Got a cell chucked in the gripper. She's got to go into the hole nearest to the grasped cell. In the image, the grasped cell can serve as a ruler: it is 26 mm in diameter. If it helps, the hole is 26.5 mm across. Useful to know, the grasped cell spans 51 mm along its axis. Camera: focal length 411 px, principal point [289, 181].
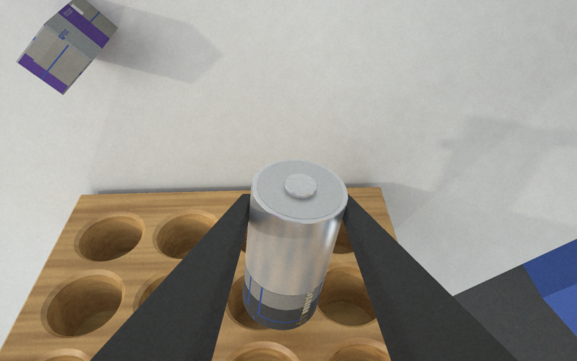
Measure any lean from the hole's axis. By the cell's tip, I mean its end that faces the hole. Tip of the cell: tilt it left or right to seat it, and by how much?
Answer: Right by 7°
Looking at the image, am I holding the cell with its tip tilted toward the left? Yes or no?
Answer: Yes
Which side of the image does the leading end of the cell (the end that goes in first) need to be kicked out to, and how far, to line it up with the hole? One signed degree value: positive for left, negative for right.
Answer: -7°
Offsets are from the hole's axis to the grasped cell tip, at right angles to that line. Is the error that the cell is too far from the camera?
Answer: No
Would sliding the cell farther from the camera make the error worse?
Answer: No
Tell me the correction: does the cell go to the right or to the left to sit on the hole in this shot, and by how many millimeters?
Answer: To the left, 6.4 millimeters
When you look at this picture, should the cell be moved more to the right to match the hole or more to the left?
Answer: left
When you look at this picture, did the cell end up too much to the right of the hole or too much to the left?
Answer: right
